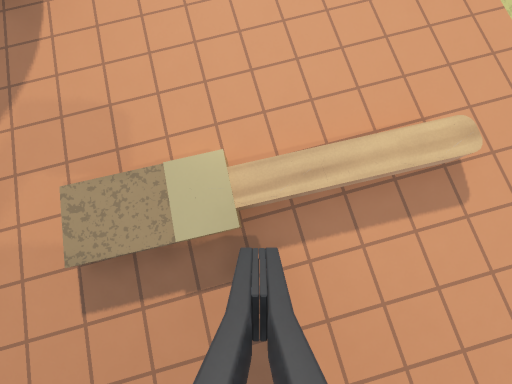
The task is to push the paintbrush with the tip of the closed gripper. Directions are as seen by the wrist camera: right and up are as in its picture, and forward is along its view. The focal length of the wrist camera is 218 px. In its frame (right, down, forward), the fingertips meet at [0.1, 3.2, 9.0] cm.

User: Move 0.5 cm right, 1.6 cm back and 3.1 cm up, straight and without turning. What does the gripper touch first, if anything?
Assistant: Nothing
